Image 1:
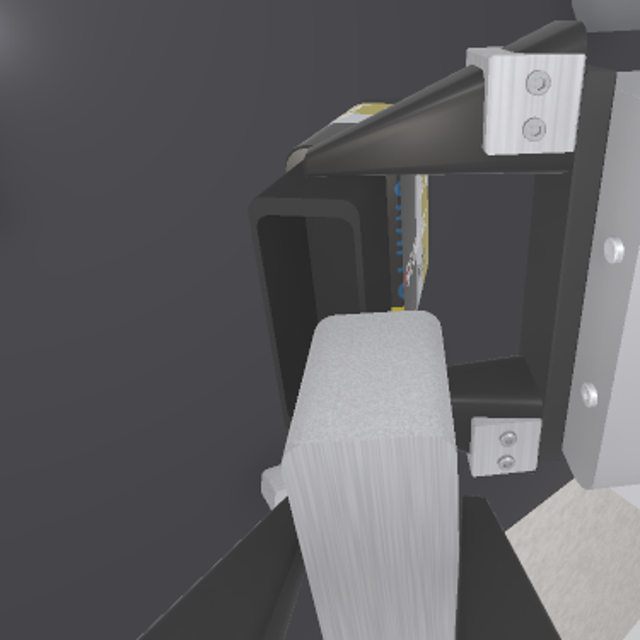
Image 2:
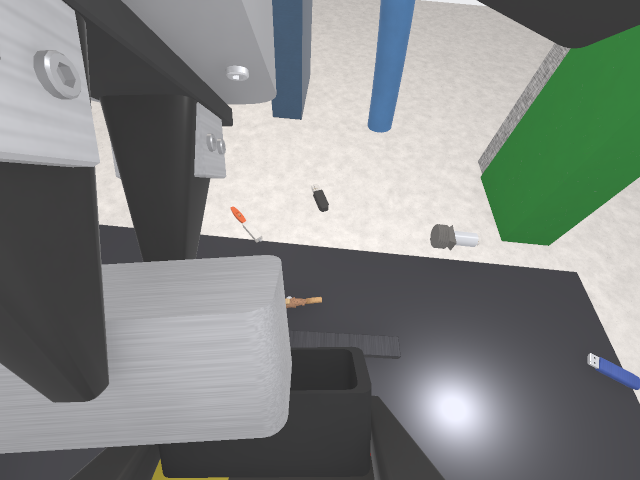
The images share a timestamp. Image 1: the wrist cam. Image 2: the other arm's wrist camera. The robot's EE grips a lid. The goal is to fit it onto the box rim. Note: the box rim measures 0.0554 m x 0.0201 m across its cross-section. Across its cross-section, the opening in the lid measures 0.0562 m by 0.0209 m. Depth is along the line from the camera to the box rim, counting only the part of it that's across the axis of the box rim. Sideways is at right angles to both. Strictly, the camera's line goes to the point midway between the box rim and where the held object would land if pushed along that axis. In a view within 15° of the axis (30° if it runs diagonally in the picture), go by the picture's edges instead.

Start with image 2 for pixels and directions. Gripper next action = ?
Swing the lid's tail end 5 degrees right and 8 degrees away from the camera, pivoting on its leading end. Shift the lid 25 mm right and 5 mm away from the camera. Then slide it straight on.
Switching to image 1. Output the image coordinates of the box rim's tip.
(317, 332)
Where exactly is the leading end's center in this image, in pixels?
(388, 429)
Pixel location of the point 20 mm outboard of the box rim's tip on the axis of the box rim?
(277, 406)
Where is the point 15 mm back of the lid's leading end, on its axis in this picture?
(386, 496)
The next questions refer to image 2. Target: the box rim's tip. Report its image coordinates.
(265, 368)
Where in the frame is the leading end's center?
(162, 395)
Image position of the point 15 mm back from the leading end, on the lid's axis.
(144, 341)
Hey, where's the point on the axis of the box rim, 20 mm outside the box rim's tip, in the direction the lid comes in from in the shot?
(261, 299)
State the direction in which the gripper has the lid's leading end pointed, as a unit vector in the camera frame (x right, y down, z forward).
[0.05, 0.93, 0.35]
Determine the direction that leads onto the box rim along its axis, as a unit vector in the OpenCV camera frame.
[0.02, 0.98, 0.20]
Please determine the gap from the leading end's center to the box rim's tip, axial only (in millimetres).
3
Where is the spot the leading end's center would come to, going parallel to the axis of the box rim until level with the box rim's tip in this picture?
(163, 407)
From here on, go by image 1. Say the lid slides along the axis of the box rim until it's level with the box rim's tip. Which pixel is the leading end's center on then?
(391, 418)
